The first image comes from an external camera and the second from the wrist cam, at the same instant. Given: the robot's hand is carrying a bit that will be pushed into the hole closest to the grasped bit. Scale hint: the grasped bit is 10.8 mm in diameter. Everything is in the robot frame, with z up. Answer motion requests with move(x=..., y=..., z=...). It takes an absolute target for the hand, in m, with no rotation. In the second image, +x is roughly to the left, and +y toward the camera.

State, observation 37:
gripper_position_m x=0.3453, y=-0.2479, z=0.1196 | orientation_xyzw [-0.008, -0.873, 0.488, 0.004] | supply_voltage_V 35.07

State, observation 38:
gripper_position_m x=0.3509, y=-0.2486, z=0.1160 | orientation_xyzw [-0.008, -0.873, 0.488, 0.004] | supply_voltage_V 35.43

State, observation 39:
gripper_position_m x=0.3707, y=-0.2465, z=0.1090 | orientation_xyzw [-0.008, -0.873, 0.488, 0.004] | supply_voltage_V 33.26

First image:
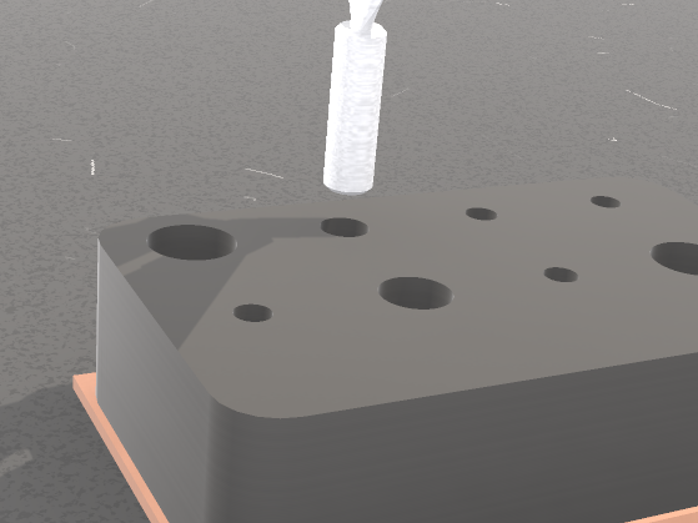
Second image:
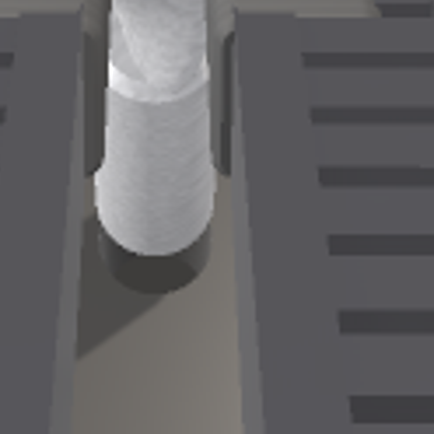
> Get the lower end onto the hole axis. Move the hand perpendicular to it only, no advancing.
move(x=0.3707, y=-0.2464, z=0.1090)
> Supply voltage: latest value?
33.26 V
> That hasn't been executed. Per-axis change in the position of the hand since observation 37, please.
x=0.0254, y=0.0014, z=-0.0106
